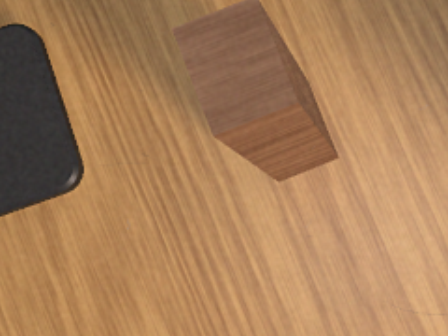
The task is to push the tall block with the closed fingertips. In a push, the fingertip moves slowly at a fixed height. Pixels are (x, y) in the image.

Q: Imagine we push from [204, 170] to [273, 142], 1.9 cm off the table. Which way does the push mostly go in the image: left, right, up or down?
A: right

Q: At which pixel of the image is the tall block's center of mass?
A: [269, 104]

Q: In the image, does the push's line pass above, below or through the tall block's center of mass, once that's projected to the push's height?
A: Below it

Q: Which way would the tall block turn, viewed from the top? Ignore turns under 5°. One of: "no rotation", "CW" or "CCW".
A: CCW
